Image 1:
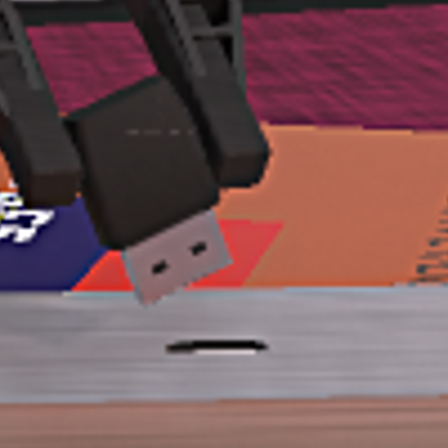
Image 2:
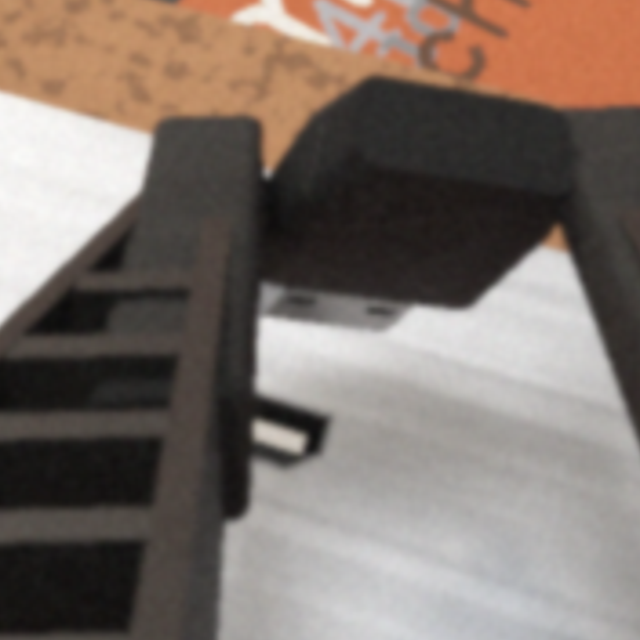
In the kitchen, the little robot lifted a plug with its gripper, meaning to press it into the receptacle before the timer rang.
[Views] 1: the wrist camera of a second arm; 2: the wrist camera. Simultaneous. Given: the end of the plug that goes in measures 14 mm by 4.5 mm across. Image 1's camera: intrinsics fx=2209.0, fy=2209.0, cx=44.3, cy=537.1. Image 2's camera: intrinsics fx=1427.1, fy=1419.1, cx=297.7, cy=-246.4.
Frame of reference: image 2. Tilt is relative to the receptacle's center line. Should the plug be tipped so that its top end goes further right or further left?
left
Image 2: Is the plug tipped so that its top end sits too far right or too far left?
right
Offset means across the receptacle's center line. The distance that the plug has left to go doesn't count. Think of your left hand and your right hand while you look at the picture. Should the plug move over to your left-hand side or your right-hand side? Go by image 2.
It should move over to the left-hand side.
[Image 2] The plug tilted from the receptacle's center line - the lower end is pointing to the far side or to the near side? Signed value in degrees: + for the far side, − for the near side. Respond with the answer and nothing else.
7.8
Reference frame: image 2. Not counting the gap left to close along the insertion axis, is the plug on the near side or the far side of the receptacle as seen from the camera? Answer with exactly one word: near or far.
far
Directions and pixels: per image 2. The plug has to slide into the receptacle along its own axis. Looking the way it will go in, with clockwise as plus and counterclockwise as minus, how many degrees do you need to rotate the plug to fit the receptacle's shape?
+19.1°
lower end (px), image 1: [183, 282]
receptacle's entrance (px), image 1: [217, 346]
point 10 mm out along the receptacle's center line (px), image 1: [218, 279]
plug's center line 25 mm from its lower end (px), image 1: [121, 118]
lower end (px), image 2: [322, 297]
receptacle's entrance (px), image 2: [236, 418]
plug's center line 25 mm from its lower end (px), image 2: [449, 154]
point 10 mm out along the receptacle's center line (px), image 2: [230, 359]
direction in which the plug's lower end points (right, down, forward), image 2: [-0.31, 0.64, 0.70]
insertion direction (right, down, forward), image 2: [0.01, 0.75, 0.66]
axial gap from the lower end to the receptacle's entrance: 1.15 cm
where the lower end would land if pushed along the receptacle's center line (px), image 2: [322, 367]
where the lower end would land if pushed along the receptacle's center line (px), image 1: [183, 360]
